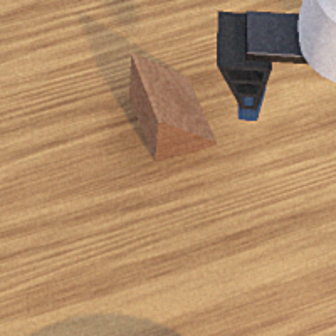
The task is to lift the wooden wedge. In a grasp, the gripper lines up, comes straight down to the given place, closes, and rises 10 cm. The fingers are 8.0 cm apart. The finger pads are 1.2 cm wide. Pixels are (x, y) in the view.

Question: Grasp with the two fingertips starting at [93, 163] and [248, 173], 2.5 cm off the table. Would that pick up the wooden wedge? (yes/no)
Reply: no
